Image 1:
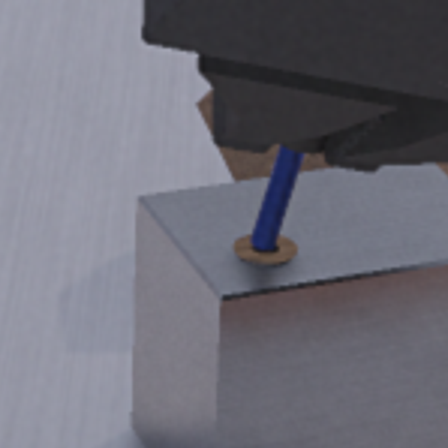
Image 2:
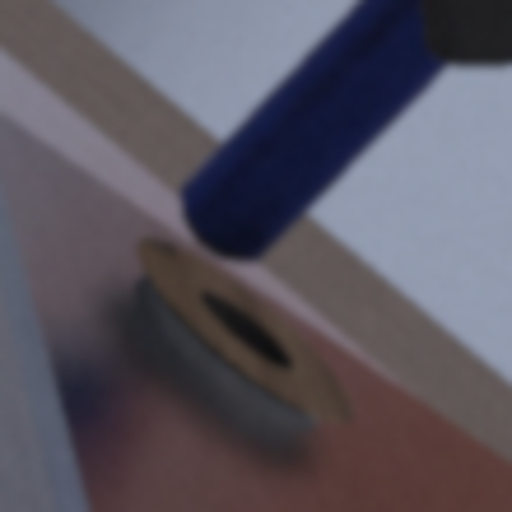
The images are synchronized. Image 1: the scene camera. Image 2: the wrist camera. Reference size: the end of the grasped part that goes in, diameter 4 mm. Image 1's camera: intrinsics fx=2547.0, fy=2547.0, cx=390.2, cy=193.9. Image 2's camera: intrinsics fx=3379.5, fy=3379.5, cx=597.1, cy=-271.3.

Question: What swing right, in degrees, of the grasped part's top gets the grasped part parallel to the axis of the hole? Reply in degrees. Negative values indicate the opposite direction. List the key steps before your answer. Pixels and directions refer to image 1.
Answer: Lower end at [261, 247]
10 mm back along its center line: [280, 188]
If it were straight, that would be at [264, 188]
The difference has a component of 16.0 px right
At about 6.66 px/mm, that's 16.0 / 6.66 = 2.4 mm
Its top leans asin(2.4 / 10) = 14° that way, so its lower end points left
Final answer: -14
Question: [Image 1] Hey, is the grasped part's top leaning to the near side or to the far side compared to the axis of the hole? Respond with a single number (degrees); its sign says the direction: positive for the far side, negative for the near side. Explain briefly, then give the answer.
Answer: If it were straight, the grasped part would be seen about 63° from end-on
It's seen about 68° from end-on
Its top leans 68 - 63 = 5° to the far side, so its lower end points to the near side
Final answer: +5
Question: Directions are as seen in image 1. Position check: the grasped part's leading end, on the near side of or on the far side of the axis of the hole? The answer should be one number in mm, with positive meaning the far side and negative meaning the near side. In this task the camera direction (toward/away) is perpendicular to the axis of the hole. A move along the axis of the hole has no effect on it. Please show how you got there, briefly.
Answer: Image 1: lower end at [261, 247], hole at [265, 248]
Image 2: lower end at [211, 232], hole at [245, 330]
Let g be the gap along the axis, d the offset away from image 1's camera, and s the offset to the right in image 1
s ≈ -0.7 mm
In image 1 it looks 0.1 mm out along the axis: 0.89 g + 0.46 d = 0.1
In image 2 it looks -3.2 mm across the axis (right is positive): 1.0 d = -3.2
Solving: g = 1.8 mm, d = -3.2 mm
Final answer: -3.2
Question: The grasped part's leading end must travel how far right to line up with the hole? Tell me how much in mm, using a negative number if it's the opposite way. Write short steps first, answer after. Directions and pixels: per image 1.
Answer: Lower end at [261, 247], hole at [265, 248]
Gap along the axis ≈ 1.8 mm
Pushed straight in, it lands at [260, 257]
Its miss has a component of 4.3 px left
Scale that way ≈ 6.56 px/mm
Offset = 4.3 / 6.56 = 0.7 mm
Final answer: +0.7
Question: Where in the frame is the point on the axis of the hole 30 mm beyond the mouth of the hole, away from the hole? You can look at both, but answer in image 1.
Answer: [274, 68]
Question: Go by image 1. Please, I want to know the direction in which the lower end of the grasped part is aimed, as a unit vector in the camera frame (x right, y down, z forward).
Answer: [-0.30, 0.89, 0.34]
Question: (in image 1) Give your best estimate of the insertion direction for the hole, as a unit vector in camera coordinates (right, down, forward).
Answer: [-0.06, 0.90, 0.44]
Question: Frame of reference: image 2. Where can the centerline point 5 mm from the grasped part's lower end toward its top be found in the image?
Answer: [299, 141]
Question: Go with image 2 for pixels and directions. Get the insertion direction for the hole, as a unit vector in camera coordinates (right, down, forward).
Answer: [-0.64, 0.77, 0.03]
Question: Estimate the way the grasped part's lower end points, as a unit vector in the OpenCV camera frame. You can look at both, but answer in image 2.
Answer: [-0.66, 0.70, 0.27]
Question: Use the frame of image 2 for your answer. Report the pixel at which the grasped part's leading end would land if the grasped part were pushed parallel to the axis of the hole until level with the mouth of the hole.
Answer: [180, 270]
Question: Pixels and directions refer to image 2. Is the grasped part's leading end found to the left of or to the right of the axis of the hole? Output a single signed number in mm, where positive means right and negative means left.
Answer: -3.2
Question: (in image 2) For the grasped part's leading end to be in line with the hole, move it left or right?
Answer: right
